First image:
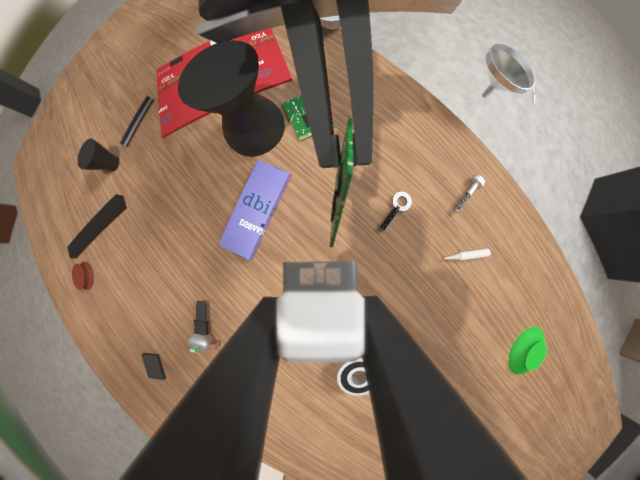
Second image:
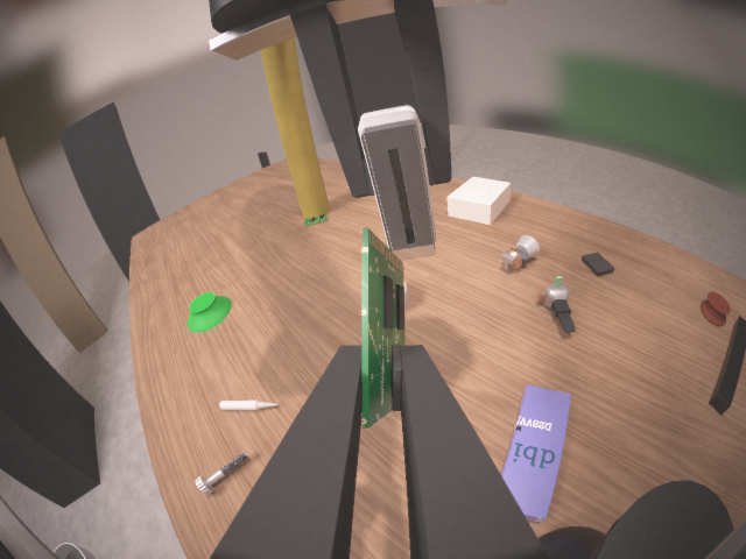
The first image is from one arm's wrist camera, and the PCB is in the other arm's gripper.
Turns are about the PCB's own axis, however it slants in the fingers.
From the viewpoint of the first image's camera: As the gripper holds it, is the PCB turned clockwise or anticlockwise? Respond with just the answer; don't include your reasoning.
clockwise
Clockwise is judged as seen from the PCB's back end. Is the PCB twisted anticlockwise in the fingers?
yes
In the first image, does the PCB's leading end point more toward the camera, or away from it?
toward
